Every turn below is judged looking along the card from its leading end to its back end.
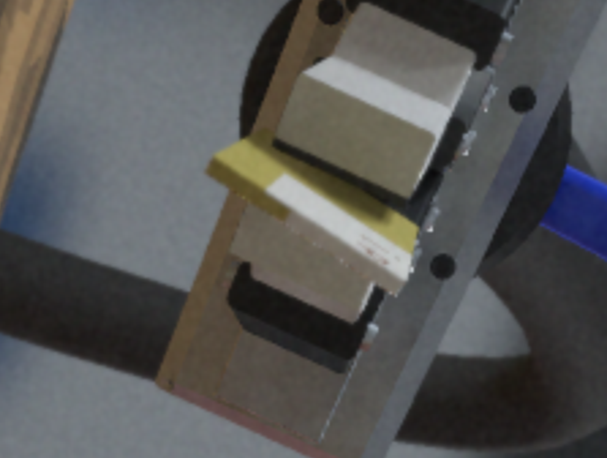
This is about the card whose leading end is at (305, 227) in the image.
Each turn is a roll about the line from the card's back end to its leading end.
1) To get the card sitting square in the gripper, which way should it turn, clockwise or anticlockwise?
Anticlockwise
